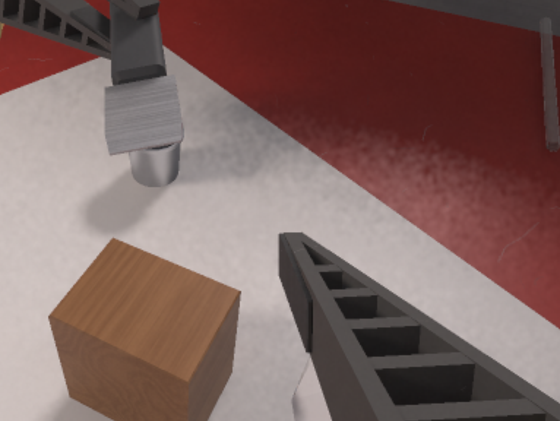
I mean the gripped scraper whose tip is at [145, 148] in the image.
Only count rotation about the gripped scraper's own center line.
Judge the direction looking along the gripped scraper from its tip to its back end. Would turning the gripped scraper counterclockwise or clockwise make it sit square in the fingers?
Clockwise

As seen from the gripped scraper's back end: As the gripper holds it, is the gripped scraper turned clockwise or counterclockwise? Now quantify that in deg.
Clockwise, 24.3°

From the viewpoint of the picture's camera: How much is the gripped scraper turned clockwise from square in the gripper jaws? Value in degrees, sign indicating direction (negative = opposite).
-24.3

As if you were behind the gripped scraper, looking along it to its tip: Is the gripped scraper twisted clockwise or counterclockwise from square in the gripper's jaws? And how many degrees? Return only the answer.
Clockwise, 24.3°
